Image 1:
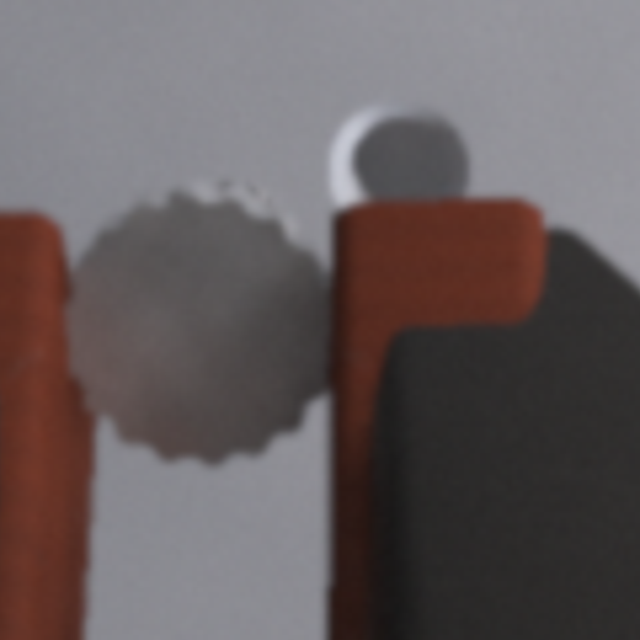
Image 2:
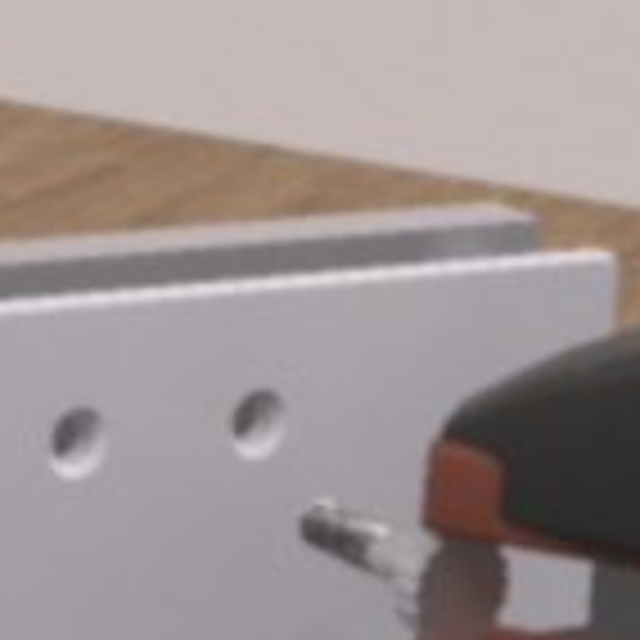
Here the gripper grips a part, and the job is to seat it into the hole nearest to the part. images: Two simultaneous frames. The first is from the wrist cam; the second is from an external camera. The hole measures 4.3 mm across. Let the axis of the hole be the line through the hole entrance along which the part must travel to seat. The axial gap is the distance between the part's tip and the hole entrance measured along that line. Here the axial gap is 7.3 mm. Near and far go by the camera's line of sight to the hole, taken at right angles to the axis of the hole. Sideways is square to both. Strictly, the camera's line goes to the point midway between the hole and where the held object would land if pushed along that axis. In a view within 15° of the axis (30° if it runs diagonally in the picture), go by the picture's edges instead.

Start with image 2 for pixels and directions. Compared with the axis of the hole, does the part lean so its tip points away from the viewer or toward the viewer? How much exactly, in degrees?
0°
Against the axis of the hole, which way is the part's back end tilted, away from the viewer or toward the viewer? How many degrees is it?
0°
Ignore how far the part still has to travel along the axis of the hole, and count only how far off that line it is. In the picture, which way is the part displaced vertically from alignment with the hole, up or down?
Down
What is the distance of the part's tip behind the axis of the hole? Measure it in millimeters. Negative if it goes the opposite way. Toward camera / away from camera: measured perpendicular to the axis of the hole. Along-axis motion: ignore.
3.1
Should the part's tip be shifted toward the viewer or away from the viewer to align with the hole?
Toward
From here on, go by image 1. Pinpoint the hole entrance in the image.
(399, 171)
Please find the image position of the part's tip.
(238, 229)
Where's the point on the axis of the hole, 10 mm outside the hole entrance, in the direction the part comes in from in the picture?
(392, 217)
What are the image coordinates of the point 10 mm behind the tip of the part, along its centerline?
(218, 283)
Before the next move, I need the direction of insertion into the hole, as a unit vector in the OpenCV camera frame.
[-0.02, -0.31, 0.95]
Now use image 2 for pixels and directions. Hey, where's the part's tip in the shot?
(315, 521)
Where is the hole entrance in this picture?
(258, 424)
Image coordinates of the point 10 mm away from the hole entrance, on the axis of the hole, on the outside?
(336, 458)
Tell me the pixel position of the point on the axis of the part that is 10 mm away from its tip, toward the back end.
(395, 558)
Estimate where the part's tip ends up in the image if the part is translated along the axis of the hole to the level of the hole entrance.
(259, 496)
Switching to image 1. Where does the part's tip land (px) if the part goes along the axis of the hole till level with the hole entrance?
(251, 195)
